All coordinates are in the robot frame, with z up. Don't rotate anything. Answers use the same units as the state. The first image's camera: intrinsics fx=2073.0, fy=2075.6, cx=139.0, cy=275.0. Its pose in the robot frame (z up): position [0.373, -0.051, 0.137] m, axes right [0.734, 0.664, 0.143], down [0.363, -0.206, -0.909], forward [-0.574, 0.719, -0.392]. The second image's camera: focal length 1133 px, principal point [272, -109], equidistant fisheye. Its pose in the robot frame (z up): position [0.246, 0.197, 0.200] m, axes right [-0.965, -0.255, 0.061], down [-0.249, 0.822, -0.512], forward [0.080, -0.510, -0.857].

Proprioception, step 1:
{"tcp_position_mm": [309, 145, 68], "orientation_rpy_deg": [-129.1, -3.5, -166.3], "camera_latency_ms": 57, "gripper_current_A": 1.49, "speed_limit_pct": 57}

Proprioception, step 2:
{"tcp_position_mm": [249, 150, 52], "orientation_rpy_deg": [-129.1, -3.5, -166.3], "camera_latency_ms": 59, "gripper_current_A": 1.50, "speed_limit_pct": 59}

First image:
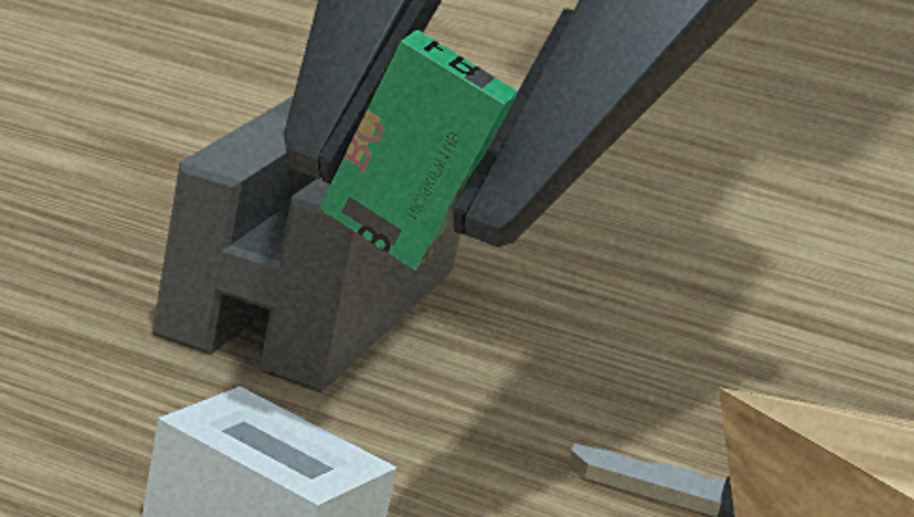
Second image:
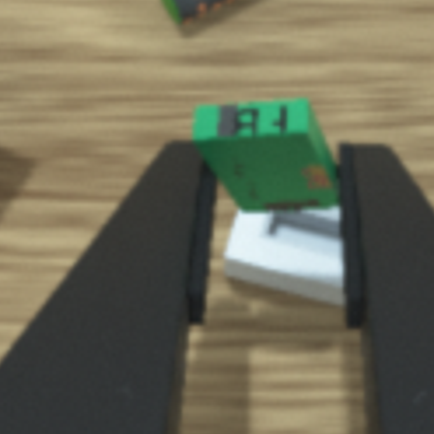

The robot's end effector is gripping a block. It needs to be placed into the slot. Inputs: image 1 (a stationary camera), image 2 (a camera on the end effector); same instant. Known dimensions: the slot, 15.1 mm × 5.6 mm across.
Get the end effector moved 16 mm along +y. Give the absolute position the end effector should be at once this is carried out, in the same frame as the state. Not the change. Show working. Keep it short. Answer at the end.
Now at [249, 150, 52]
Move by [0, 16, 0]
x: 249 + 0 = 249
y: 150 + 16 = 166
z: 52 + 0 = 52
Answer: [249, 166, 52]
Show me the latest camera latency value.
59 ms
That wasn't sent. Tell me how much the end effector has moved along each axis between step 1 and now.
[-60, 5, -16]
